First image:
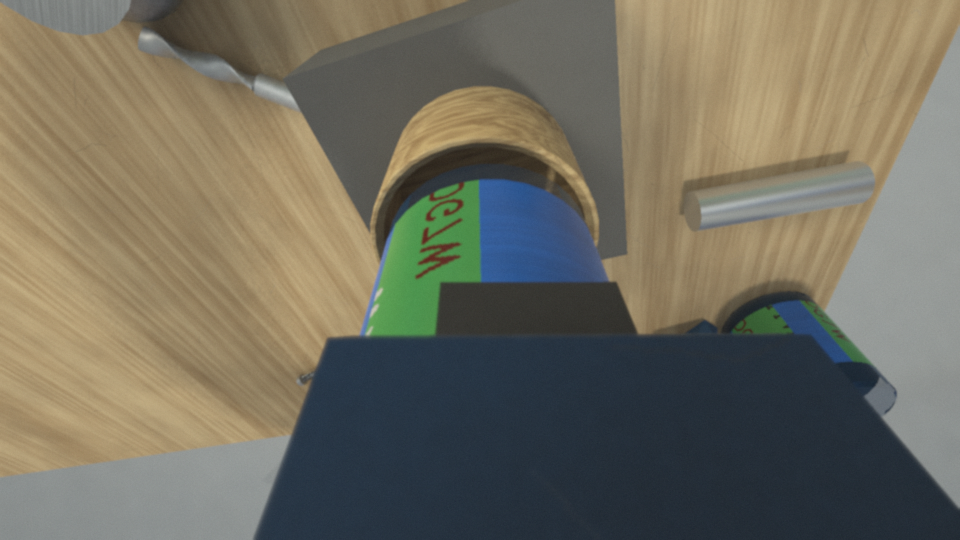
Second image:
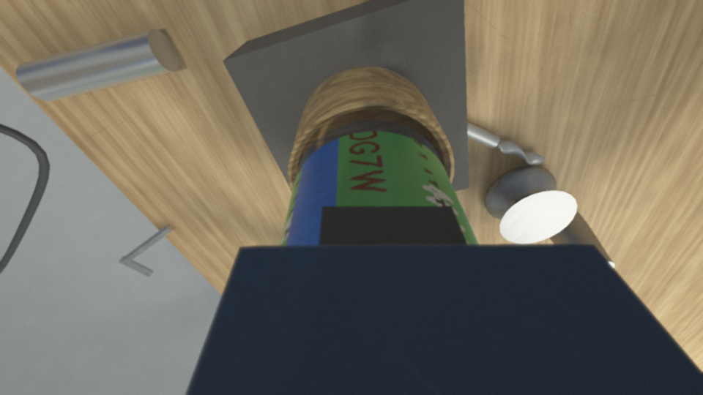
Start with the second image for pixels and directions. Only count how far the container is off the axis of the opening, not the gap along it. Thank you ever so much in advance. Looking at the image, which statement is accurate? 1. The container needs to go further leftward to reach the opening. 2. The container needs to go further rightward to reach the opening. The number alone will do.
2

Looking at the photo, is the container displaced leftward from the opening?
Yes
